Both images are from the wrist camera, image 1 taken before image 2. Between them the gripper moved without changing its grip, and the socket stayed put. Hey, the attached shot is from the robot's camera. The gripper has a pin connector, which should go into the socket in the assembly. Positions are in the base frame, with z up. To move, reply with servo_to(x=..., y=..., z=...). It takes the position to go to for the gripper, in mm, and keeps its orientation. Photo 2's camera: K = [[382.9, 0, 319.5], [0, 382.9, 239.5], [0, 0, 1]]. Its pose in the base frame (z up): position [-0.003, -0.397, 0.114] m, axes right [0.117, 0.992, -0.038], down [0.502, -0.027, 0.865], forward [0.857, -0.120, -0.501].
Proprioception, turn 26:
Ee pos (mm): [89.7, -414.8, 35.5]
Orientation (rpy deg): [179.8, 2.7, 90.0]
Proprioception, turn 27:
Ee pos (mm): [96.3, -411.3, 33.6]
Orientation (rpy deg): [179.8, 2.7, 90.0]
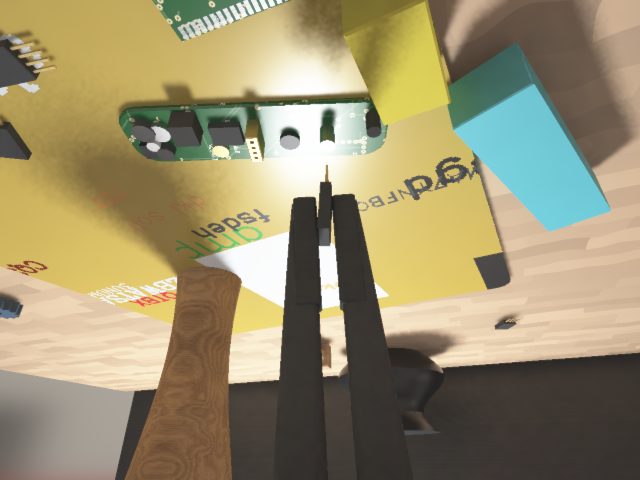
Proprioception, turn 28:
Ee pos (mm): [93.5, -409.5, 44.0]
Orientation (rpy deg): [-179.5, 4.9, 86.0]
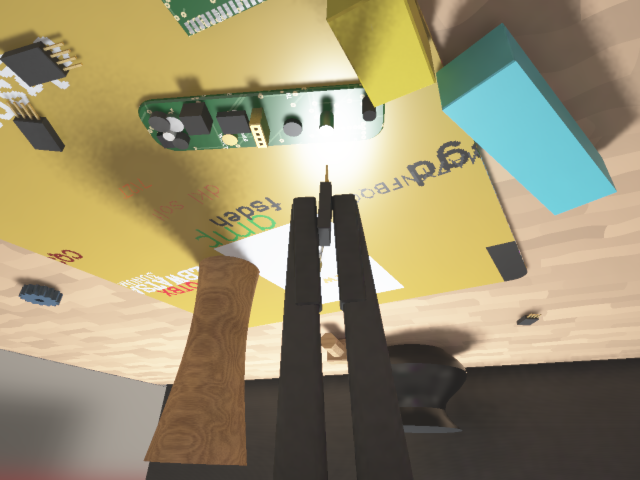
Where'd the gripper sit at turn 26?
[89.7, -414.8, 35.5]
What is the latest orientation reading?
[-179.5, 4.9, 86.0]
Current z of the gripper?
44.0 mm
